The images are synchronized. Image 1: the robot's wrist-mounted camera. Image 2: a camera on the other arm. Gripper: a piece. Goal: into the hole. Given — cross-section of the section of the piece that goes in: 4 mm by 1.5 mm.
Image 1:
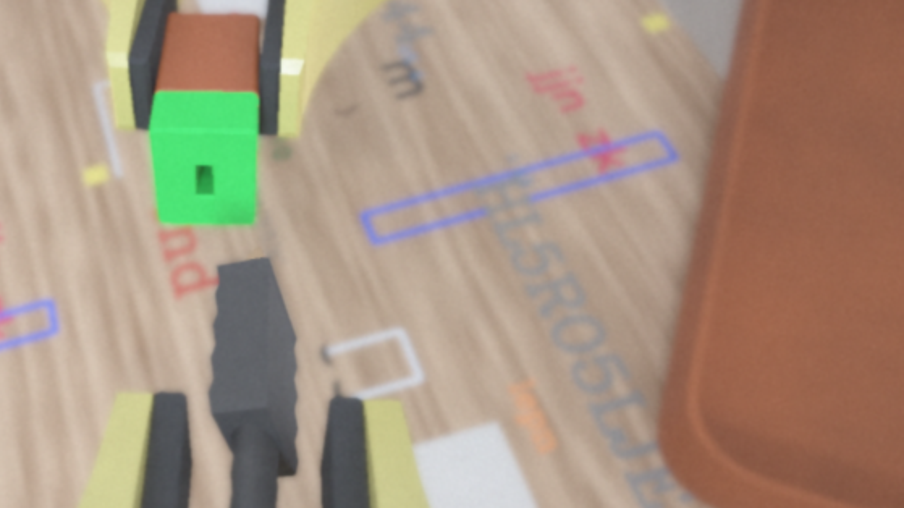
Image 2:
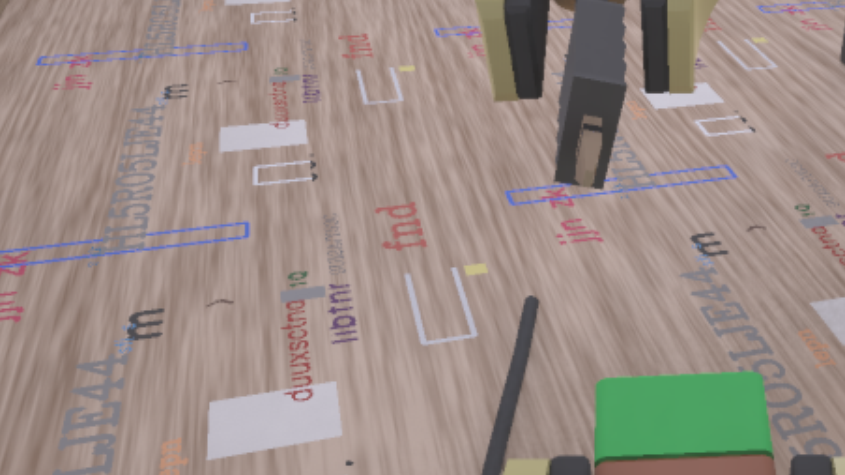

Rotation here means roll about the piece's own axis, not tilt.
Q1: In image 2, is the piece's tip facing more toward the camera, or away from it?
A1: toward
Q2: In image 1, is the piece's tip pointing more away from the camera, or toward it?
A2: away
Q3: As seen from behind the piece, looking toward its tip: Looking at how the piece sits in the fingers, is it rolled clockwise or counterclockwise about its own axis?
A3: counterclockwise
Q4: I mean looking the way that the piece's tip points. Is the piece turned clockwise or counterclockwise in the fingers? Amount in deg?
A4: 15° counterclockwise
